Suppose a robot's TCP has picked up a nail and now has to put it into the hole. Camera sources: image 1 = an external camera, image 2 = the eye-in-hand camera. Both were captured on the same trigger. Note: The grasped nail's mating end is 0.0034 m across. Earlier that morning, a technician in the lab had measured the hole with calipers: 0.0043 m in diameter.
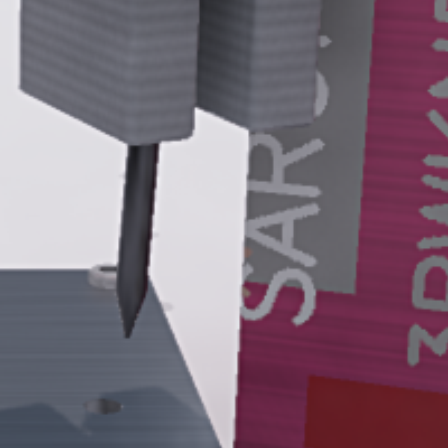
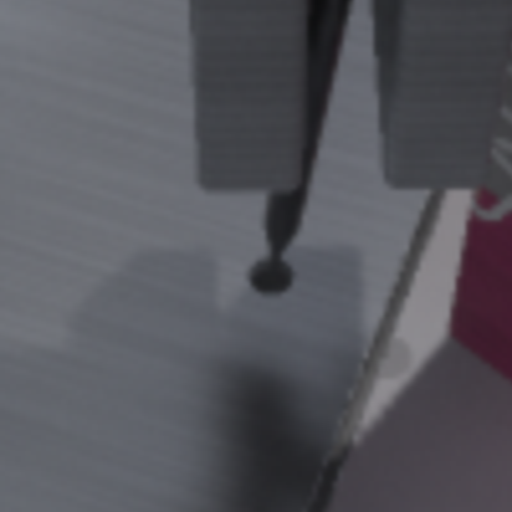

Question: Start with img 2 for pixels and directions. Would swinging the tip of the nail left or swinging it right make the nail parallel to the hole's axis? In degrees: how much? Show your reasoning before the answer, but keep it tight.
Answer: Tip at (273, 261)
20 mm back along its center line: (309, 93)
If it were straight, that would be at (276, 119)
The difference has a component of 33.2 px right
At about 12.64 px/mm, that's 33.2 / 12.64 = 2.6 mm
Its tail end leans asin(2.6 / 20) = 7° that way, so its tip points left
So: Right, 7 degrees
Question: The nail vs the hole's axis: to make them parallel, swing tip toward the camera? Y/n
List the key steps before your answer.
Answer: Tip at (273, 261)
20 mm back along its center line: (309, 93)
If it were straight, that would be at (276, 119)
The difference has a component of 29.5 px away from the camera
At about 9.99 px/mm, that's 29.5 / 9.99 = 3.0 mm
Its tail end leans asin(3.0 / 20) = 9° that way, so its tip points toward the camera
So: No
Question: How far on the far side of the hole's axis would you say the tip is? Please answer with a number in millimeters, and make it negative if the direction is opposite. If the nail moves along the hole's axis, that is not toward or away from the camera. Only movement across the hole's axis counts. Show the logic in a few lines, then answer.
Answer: Img 2: tip at (273, 261), hole at (270, 276)
Img 1: tip at (126, 338), hole at (103, 406)
Let g be the gap along the axis, d the offset away from img 2's camera, and s the offset to the right in img 2
s ≈ 0.3 mm
In img 2 it looks 1.3 mm out along the axis: 0.55 g + 0.84 d = 1.3
In img 1 it looks 7.3 mm out along the axis: 0.93 g + 0.34 d + 0.16 s = 7.3
Solving: g = 9.5 mm, d = -4.7 mm
So: -4.7
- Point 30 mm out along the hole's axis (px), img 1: (110, 141)
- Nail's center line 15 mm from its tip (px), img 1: (138, 198)
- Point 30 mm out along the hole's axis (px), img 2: (273, 69)
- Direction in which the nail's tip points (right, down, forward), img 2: [-0.13, 0.61, 0.78]
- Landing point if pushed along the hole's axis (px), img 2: (273, 318)
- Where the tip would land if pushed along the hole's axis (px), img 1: (124, 421)
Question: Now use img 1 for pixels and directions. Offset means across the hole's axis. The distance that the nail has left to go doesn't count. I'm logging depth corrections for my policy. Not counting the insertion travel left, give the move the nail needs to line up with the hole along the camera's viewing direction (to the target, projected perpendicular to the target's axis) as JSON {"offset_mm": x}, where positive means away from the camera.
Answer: {"offset_mm": 4.1}
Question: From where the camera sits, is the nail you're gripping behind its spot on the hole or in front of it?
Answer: In front
